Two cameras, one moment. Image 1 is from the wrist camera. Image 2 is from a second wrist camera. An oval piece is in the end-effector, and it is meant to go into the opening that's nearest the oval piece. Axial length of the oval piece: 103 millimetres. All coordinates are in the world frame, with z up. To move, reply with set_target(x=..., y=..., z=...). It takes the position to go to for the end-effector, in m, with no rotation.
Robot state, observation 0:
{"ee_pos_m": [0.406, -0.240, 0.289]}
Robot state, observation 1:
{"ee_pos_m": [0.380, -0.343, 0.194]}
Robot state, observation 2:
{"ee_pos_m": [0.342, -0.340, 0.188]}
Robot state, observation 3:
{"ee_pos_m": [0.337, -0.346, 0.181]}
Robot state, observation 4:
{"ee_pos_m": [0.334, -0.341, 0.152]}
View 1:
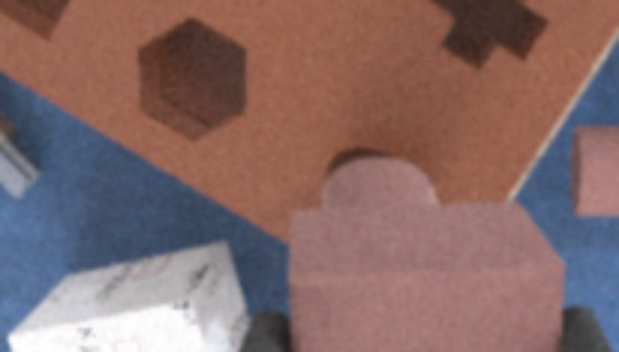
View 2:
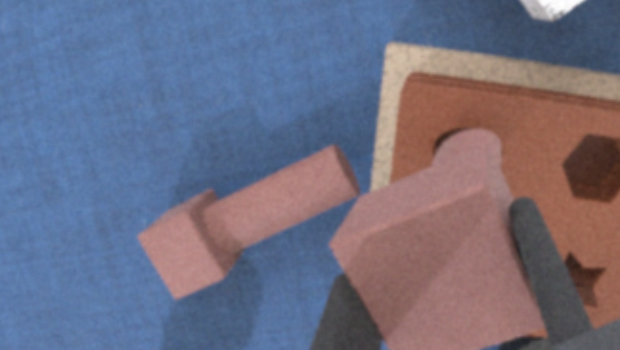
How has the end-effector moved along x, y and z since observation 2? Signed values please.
[-0.008, -0.001, -0.036]
